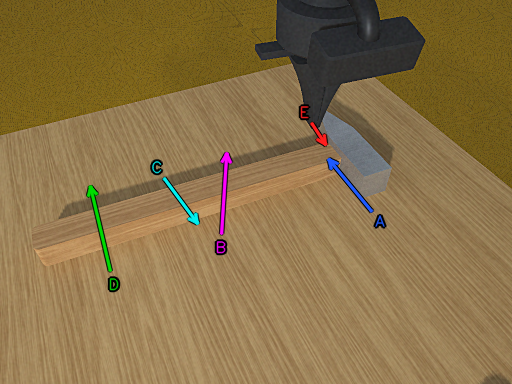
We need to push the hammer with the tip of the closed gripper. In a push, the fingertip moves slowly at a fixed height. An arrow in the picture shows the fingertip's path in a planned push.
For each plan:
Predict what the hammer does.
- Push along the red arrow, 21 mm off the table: It slides along with almost no turn.
